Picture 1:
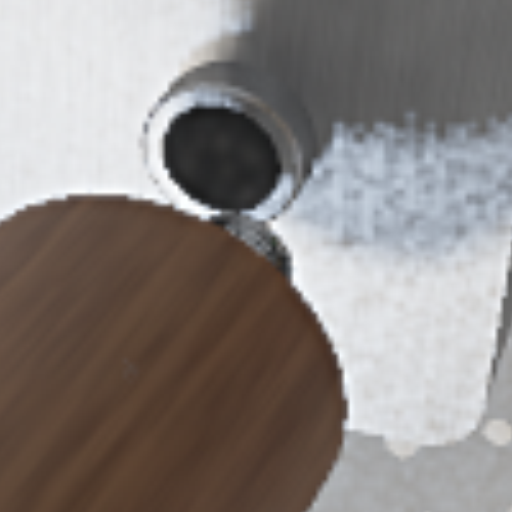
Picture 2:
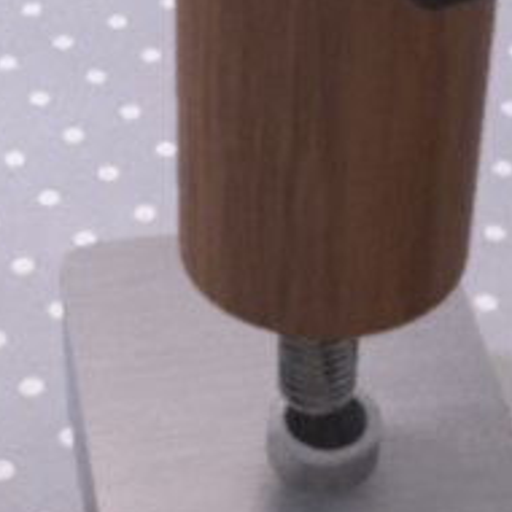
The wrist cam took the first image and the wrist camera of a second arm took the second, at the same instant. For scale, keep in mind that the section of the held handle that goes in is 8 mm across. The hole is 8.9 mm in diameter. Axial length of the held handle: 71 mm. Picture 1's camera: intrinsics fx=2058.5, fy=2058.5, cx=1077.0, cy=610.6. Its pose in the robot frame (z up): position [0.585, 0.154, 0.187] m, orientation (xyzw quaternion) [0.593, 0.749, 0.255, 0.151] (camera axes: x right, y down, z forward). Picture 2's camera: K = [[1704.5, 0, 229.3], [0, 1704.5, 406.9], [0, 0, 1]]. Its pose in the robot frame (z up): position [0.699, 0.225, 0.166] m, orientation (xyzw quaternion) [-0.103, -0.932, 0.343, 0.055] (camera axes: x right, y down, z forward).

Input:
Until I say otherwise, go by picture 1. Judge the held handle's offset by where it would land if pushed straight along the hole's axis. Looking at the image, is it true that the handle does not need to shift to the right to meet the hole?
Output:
Yes

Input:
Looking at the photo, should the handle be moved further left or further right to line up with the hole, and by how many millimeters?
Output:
Further left, 3.3 mm

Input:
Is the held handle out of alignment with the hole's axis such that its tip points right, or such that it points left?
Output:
right

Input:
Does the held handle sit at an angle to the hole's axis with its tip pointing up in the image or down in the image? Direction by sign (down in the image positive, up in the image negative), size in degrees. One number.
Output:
0

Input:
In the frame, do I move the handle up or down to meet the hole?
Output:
up
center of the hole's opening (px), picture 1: (221, 159)
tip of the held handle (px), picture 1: (241, 259)
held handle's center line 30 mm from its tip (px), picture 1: (83, 459)
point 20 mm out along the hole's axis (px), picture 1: (144, 267)
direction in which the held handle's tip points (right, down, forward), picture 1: [0.00, -0.56, 0.83]
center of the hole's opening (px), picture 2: (325, 418)
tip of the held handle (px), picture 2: (316, 387)
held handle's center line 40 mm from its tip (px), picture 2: (332, 42)
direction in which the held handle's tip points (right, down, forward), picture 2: [0.00, 0.70, 0.72]
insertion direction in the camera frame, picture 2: [-0.03, 0.65, 0.76]
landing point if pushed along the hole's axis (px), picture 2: (309, 452)
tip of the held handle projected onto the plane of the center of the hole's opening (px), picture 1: (275, 204)
